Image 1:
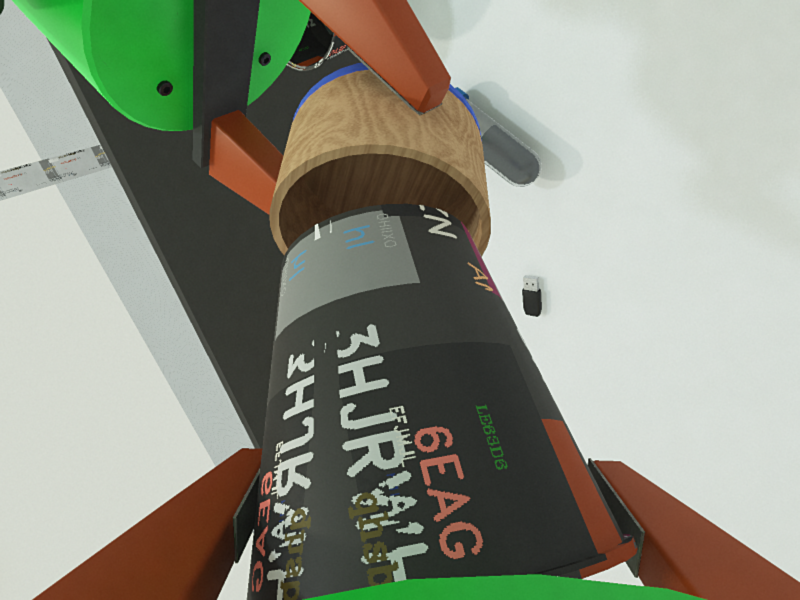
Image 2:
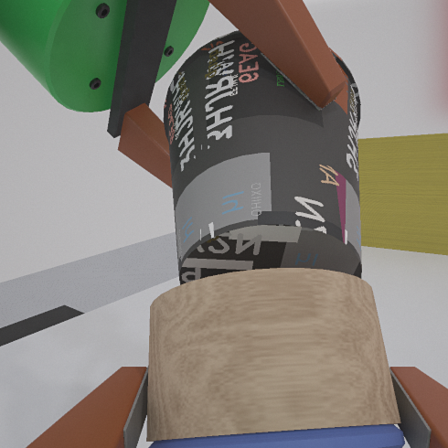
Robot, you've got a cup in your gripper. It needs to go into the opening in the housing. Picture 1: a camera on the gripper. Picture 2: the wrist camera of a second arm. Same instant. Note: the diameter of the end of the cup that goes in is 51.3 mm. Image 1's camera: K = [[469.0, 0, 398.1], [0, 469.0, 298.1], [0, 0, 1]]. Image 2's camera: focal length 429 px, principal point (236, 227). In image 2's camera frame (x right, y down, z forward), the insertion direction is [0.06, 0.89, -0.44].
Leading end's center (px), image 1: (378, 263)
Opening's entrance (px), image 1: (380, 236)
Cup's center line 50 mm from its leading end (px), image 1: (413, 452)
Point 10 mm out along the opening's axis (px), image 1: (378, 264)
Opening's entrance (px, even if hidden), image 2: (260, 307)
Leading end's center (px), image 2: (269, 283)
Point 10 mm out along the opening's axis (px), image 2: (257, 273)
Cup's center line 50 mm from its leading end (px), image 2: (263, 166)
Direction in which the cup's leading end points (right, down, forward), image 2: [-0.01, 0.76, -0.65]
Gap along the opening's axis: 7.0 mm
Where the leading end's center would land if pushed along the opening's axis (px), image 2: (272, 307)
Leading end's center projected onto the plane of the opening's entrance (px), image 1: (379, 244)
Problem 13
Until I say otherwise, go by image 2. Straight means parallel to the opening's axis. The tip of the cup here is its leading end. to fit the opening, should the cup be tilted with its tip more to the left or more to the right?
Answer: right
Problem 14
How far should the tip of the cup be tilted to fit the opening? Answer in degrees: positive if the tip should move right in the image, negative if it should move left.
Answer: +3°
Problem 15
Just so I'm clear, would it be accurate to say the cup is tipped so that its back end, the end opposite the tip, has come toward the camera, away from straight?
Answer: No
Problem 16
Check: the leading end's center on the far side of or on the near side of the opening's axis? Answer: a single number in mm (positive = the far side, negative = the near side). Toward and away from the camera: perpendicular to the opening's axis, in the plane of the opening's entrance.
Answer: 1.2
